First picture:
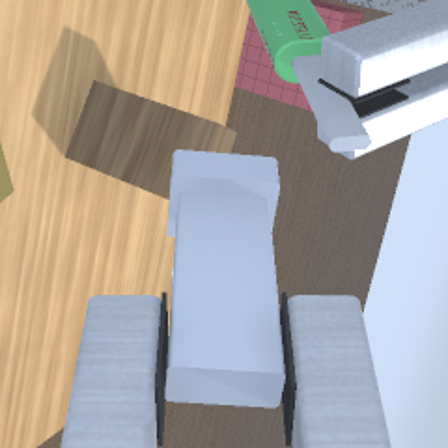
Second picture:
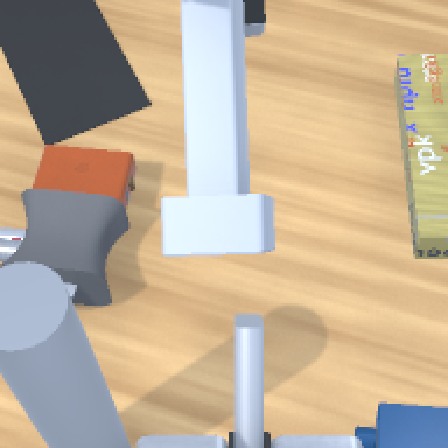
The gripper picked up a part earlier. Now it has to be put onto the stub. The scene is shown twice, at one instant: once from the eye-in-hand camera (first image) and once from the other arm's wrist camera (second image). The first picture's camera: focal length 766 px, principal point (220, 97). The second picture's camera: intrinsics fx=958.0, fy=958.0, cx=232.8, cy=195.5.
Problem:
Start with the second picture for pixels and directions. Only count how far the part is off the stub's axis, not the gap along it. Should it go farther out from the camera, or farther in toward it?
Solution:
Farther in toward the camera, 25.9 mm.
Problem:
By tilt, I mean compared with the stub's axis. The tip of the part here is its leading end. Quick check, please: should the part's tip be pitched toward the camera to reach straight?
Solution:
No
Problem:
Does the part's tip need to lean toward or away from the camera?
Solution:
It needs to lean away from the camera.
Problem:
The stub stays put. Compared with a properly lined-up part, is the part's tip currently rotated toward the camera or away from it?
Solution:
The tip is rotated 7° toward the camera.
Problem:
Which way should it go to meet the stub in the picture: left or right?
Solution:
Right
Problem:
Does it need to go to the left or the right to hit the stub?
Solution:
right
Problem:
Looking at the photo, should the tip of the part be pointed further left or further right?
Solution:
It should be pointed further left.
